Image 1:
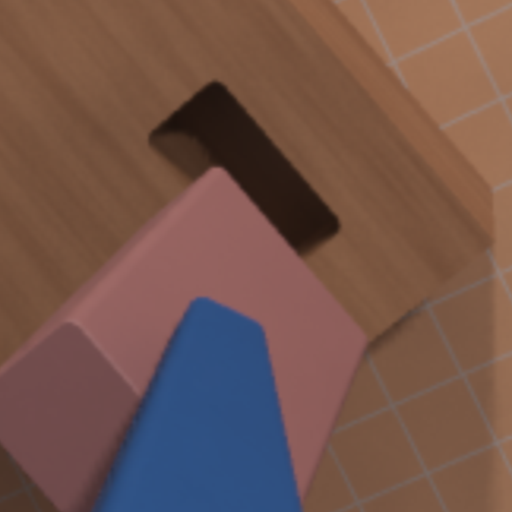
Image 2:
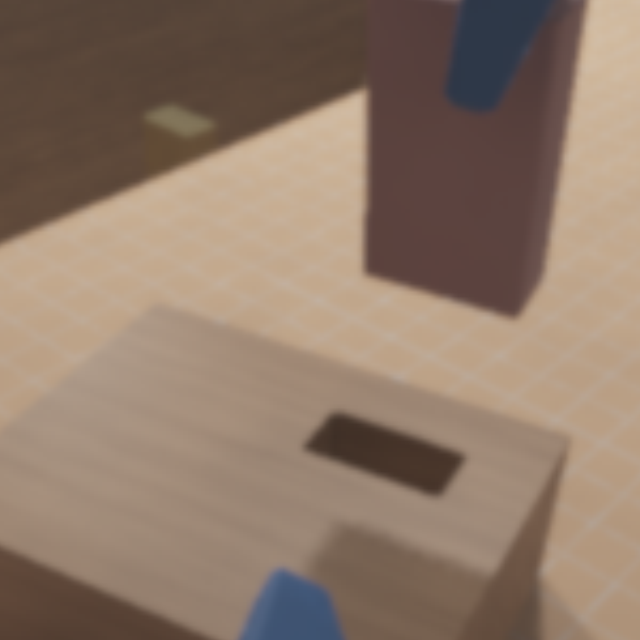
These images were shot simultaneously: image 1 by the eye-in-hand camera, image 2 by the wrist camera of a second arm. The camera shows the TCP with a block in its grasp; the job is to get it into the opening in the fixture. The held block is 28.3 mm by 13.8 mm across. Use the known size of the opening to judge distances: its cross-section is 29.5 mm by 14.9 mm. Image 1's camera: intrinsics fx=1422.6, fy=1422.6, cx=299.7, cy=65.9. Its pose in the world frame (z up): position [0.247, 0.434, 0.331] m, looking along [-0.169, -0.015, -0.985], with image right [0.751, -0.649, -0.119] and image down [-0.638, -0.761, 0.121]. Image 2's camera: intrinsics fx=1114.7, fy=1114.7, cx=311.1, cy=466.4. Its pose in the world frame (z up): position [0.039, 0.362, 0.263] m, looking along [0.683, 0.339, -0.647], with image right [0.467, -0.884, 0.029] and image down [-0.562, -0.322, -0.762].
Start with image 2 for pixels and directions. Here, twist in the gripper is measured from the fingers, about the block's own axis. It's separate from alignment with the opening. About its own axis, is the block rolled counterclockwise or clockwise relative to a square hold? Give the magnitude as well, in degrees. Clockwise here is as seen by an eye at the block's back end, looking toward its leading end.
clockwise, 19°

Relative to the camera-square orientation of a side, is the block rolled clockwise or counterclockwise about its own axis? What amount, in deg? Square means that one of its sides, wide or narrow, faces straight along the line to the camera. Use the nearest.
clockwise, 20°

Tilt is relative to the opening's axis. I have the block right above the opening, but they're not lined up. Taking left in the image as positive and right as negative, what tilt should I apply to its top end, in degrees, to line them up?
-2°

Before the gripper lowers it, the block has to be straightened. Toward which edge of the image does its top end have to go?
Right

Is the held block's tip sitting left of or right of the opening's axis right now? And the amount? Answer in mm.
right, 8.7 mm

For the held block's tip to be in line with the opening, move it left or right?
left

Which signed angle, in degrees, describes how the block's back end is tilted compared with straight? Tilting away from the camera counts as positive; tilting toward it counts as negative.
-6°

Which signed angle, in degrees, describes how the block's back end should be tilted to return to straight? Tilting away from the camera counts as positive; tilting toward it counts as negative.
+6°
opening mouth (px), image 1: [243, 183]
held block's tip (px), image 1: [254, 285]
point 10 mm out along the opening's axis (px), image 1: [232, 197]
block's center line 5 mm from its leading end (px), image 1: [244, 300]
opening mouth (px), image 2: [384, 452]
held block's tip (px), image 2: [452, 275]
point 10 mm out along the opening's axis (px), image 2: [388, 411]
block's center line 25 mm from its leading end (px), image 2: [464, 142]
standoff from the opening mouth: 40.0 mm
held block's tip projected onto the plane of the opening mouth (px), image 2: [429, 456]
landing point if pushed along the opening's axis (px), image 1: [294, 212]

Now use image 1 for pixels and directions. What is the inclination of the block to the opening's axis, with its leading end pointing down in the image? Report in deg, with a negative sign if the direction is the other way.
-4

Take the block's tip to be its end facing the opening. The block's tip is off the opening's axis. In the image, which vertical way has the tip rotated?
Up
